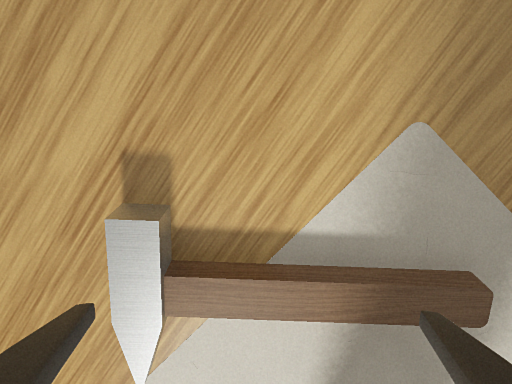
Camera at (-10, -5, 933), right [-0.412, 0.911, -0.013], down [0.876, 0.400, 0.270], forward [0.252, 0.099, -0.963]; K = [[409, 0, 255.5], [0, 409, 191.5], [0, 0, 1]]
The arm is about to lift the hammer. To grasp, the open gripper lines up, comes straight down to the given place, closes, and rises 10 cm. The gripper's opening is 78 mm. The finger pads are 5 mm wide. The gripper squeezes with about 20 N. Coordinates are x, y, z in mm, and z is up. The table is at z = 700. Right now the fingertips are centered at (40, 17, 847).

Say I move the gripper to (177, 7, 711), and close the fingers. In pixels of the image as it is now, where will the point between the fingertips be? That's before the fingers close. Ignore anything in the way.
(157, 361)

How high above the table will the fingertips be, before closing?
11 mm

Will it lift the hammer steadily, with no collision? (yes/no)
no

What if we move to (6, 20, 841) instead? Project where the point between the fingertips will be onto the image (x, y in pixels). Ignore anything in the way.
(328, 188)

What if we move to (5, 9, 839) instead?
(285, 163)
